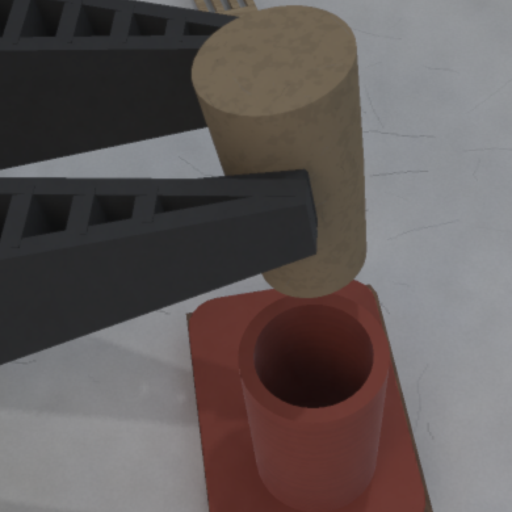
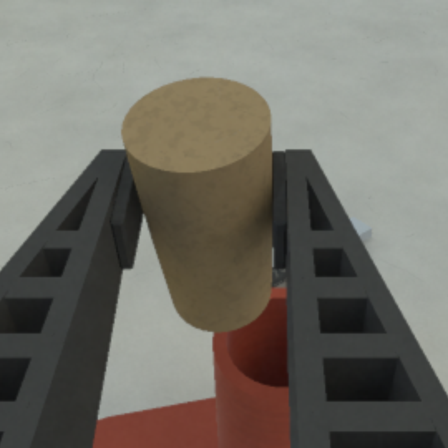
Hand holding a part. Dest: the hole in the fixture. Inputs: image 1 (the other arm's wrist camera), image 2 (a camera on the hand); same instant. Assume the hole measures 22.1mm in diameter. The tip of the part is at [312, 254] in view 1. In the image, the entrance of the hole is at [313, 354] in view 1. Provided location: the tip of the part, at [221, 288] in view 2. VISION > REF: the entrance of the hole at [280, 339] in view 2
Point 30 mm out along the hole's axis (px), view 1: [310, 256]
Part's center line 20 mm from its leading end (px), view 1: [295, 171]
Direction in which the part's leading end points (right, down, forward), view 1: [0.20, 0.53, 0.82]
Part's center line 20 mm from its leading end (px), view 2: [211, 216]
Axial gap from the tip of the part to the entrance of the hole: 15.1 mm
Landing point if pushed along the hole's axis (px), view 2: [224, 340]
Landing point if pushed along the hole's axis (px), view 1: [313, 302]
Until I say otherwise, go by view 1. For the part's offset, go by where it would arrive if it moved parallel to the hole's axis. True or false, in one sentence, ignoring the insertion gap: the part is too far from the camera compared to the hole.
True, it is too far from the camera.
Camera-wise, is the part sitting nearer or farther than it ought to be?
farther
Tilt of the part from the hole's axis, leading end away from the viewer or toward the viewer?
Toward
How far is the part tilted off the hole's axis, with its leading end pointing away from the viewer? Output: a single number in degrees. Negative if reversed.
-4
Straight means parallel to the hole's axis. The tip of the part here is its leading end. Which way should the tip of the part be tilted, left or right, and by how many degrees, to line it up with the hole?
Left, 6 degrees
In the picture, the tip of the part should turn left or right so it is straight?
left
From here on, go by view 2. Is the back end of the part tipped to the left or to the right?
left
